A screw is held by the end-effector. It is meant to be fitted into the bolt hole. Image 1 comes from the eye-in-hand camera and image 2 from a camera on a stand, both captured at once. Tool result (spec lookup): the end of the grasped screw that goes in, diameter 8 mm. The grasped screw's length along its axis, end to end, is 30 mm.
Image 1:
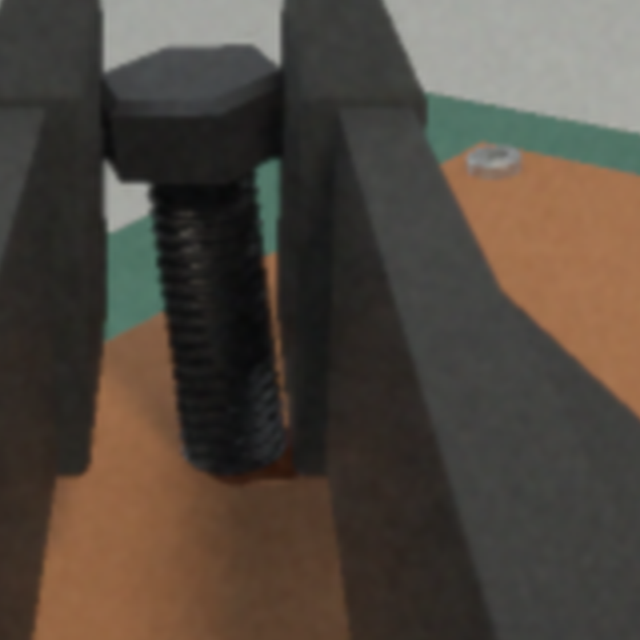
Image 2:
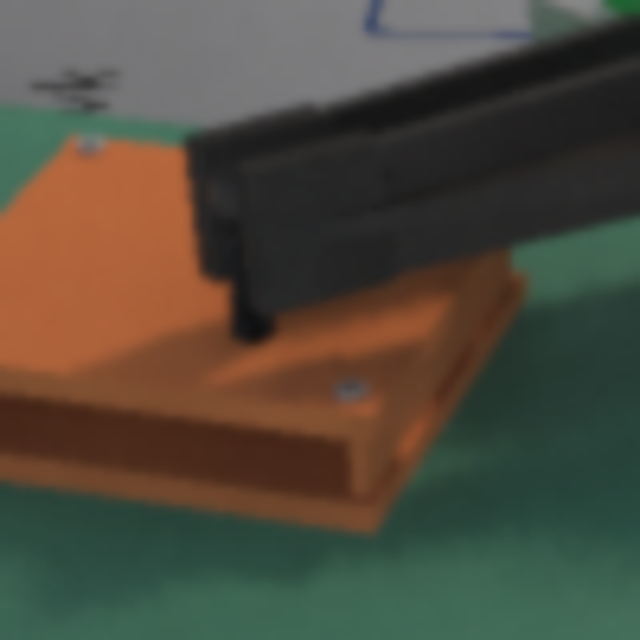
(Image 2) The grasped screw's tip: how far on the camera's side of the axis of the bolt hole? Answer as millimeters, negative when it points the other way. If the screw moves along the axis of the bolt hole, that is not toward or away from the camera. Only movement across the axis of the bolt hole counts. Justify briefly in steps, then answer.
Image 2: tip at (252, 335), bolt hole at (252, 330)
Image 1: tip at (234, 449), bolt hole at (260, 455)
Let g be the gap along the axis, d the offset away from image 2's camera, and s the offset to the right in image 2
s ≈ 0.1 mm
In image 2 it looks -0.7 mm out along the axis: 0.9 g + 0.44 d = -0.7
In image 1 it looks -1.9 mm across the axis (right is positive): 0.89 d - 0.45 s = -1.9
Solving: g = 0.2 mm, d = -2.1 mm
So: +2.1

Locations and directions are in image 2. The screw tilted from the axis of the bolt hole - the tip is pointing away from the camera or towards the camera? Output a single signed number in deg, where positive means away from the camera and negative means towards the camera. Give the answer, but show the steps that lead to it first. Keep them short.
If it were straight, the screw would be seen about 64° from end-on
It's seen about 64° from end-on
Its top leans 64 - 64 = 0°
So: 0
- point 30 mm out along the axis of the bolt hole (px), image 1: (216, 67)
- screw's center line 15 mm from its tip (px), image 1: (212, 267)
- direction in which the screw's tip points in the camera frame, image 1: [0.12, 0.91, 0.39]
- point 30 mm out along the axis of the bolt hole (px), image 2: (246, 165)
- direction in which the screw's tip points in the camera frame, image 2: [0.02, 0.83, 0.55]
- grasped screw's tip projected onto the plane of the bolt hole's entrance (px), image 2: (252, 336)
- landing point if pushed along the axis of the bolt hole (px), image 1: (234, 451)

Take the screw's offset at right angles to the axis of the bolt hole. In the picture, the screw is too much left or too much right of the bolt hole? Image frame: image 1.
Too much left

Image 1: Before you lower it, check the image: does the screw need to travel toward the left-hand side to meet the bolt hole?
No

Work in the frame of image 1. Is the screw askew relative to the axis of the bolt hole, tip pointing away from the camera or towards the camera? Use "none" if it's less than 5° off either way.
none
